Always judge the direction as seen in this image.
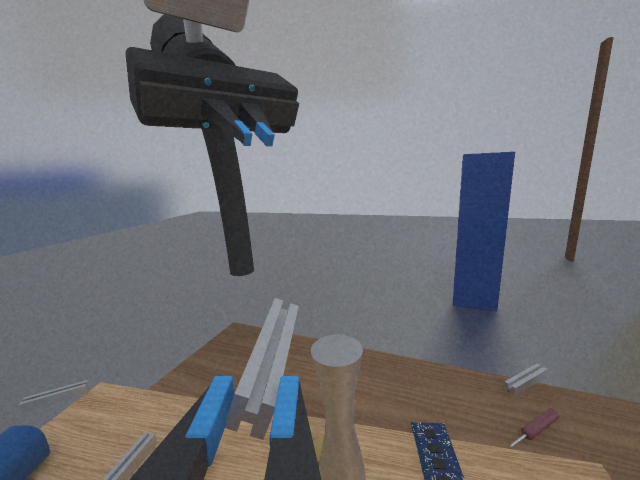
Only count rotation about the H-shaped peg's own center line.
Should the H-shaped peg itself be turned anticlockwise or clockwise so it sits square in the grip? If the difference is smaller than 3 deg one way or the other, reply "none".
Anticlockwise
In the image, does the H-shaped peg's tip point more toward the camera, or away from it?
Away
